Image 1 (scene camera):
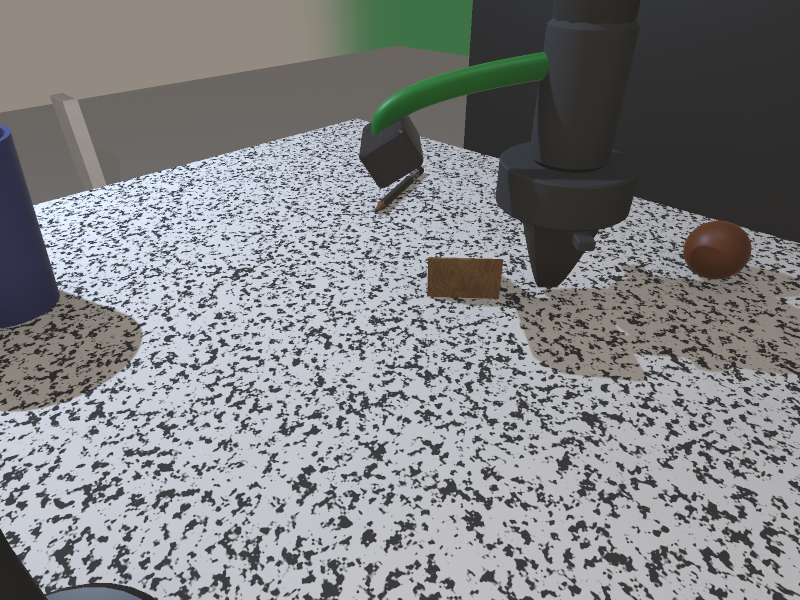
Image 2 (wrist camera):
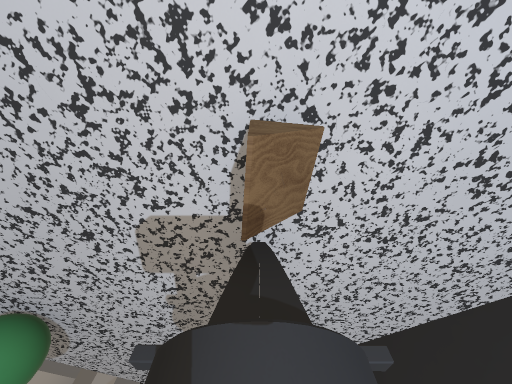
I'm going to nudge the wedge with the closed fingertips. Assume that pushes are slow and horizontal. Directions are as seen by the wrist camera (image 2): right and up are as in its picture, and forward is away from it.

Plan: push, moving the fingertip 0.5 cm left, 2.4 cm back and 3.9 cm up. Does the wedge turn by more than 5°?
Yes.

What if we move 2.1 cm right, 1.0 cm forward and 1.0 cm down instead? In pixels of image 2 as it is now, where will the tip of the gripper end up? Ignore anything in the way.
(286, 257)

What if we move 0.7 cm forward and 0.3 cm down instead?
(258, 249)

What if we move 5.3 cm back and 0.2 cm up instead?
(261, 281)
